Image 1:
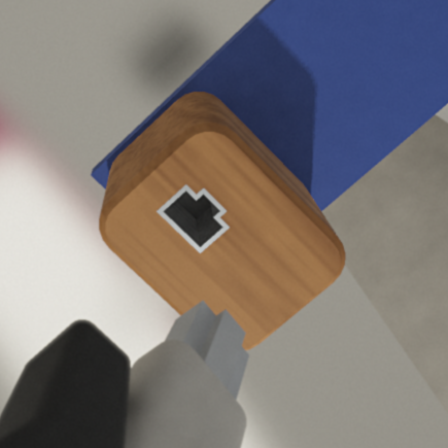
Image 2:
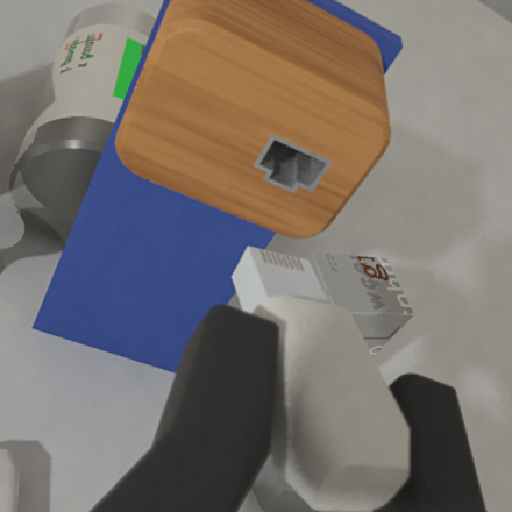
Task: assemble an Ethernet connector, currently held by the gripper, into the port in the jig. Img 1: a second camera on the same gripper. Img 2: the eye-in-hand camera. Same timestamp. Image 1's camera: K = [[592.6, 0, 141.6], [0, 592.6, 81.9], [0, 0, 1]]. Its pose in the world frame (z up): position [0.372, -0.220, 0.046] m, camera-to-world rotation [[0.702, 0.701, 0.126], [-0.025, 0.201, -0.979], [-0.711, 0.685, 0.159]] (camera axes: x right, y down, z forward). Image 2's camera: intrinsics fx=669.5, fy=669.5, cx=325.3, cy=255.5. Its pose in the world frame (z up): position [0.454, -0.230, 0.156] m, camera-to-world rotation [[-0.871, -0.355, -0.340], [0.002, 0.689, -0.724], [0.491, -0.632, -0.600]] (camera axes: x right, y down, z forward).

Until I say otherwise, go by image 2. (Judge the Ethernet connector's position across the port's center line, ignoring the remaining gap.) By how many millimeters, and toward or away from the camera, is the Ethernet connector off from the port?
4.1 mm toward the camera.
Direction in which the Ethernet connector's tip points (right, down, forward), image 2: [-0.31, -0.61, 0.73]
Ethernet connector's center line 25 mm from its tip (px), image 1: (167, 444)
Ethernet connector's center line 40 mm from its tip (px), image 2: (350, 465)

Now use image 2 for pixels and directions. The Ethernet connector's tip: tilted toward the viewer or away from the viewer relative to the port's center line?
Away
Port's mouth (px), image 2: (292, 163)

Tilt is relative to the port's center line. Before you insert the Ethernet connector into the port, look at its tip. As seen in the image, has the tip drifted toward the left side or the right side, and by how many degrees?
The left side, 17.6 degrees

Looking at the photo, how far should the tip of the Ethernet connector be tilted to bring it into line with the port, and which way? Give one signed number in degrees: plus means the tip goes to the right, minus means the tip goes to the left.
17.6°

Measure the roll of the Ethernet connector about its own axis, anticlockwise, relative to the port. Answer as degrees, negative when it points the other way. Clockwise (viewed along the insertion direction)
-0.4
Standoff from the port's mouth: 35.6 mm
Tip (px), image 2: (270, 267)
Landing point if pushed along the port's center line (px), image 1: (198, 239)
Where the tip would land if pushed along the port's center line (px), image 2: (280, 146)
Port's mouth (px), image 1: (193, 219)
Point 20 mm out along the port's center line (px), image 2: (289, 226)
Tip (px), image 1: (212, 336)
